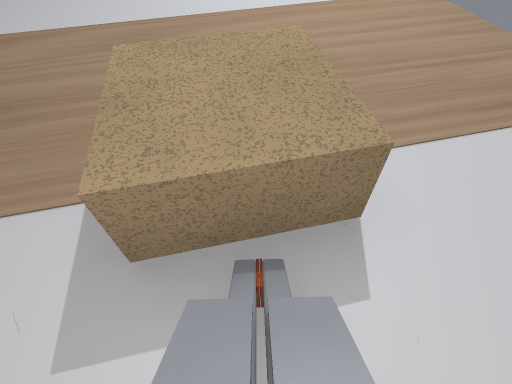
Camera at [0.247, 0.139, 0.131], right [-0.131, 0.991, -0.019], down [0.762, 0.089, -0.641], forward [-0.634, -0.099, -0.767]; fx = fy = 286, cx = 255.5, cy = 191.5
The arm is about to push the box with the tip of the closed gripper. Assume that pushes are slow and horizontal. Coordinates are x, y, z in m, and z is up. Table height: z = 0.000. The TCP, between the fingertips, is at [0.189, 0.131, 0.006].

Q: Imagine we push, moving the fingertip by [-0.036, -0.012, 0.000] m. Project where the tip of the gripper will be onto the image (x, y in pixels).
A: [246, 204]

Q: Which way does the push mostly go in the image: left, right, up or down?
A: up

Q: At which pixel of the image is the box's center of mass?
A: [228, 124]

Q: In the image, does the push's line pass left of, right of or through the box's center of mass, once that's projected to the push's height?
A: Through it

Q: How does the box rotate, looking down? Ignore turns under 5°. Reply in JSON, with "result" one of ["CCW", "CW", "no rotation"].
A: {"result": "no rotation"}

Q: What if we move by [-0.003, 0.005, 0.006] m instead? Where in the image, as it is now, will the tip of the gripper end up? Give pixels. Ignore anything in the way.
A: [271, 256]

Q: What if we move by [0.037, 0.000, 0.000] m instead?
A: [247, 356]

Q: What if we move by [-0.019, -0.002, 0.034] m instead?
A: [260, 189]

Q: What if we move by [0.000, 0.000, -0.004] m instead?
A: [259, 271]
